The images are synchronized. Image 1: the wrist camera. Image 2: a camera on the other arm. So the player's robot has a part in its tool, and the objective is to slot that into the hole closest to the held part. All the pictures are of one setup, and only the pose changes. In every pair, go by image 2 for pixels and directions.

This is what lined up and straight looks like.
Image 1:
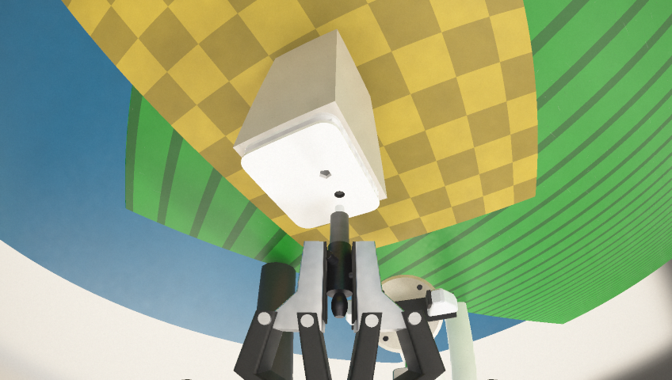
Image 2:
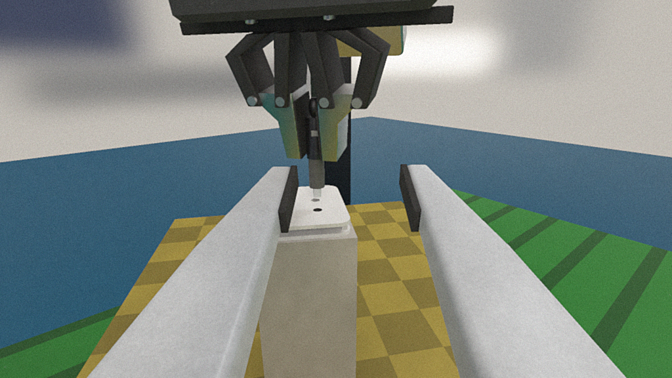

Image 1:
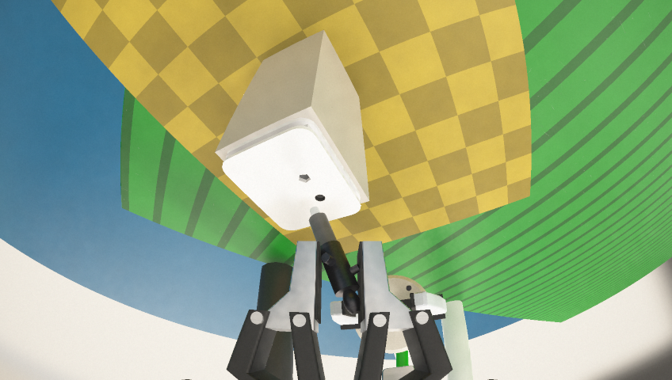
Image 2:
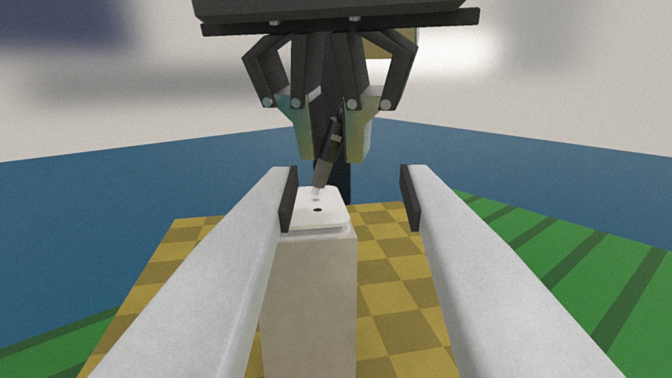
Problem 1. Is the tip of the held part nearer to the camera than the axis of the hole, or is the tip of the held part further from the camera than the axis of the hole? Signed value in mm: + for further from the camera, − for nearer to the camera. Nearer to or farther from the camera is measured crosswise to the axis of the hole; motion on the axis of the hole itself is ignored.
2.7
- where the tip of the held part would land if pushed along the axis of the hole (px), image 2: [315, 208]

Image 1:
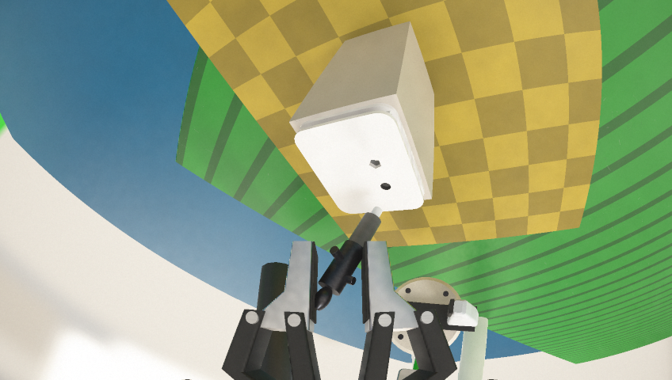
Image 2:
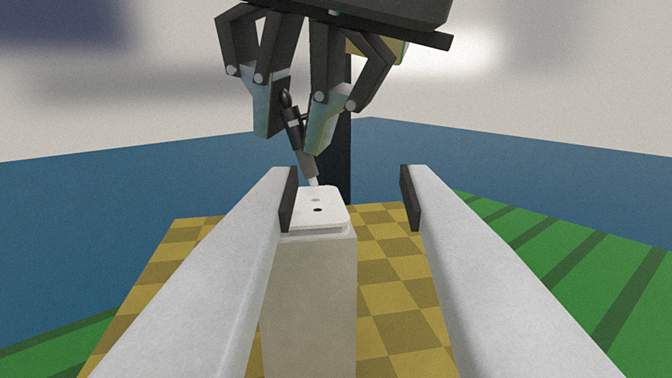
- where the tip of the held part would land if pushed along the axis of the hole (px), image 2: [315, 209]
